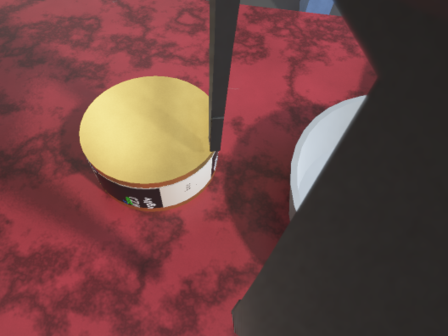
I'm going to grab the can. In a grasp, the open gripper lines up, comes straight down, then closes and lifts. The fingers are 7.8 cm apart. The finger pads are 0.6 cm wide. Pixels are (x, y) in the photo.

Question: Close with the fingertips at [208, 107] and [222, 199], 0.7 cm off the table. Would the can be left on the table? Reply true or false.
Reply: true
